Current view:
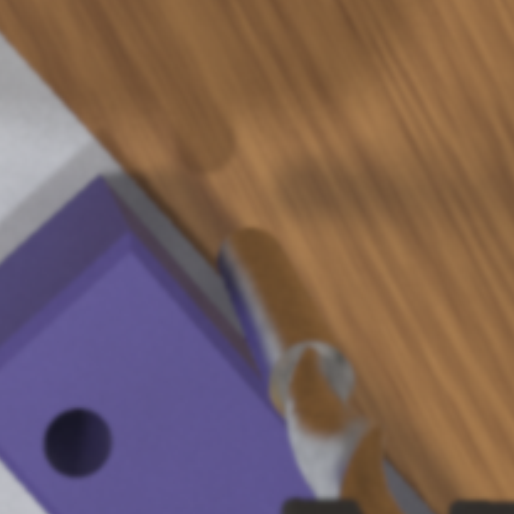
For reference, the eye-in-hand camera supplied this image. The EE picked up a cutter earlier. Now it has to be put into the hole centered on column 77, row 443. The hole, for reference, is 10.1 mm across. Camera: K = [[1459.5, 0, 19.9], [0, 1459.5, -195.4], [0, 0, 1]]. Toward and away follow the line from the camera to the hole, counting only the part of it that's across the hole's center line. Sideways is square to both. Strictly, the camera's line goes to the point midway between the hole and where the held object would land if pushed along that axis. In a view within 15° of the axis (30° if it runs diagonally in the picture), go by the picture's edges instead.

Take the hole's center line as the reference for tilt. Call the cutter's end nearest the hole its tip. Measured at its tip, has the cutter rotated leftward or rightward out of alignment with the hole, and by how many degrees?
Rightward, 4°

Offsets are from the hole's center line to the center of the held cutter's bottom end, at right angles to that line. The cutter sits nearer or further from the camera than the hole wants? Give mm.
Nearer, 13.0 mm.

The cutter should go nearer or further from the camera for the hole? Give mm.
Further, 13.0 mm.

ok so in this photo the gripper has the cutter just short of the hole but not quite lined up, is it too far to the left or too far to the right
too far to the right

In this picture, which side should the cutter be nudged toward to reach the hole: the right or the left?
It should be nudged toward the left.
